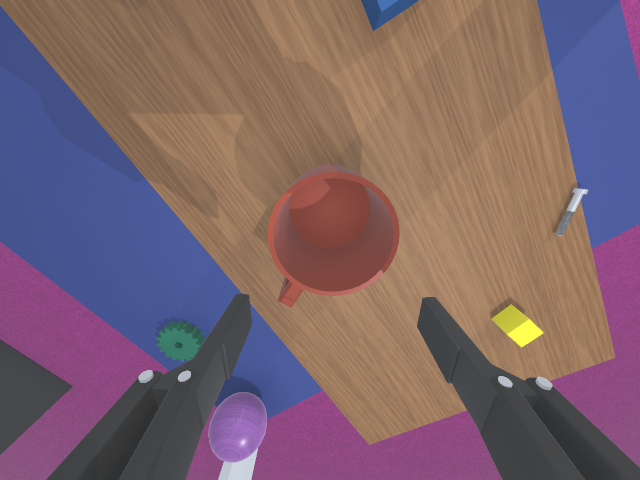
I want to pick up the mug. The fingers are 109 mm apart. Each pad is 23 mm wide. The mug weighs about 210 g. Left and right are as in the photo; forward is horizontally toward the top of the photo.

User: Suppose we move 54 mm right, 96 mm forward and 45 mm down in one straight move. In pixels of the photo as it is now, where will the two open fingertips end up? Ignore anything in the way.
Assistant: (333, 150) and (493, 152)

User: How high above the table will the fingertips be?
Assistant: 48 mm

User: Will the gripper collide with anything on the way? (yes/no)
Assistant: yes

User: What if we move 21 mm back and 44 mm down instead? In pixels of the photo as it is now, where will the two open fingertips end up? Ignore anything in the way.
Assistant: (268, 296) and (395, 298)

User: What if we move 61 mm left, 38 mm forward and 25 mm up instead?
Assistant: (105, 276) and (325, 280)

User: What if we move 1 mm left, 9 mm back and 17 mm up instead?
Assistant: (242, 339) and (427, 342)

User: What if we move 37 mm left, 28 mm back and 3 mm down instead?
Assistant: (204, 338) and (359, 341)
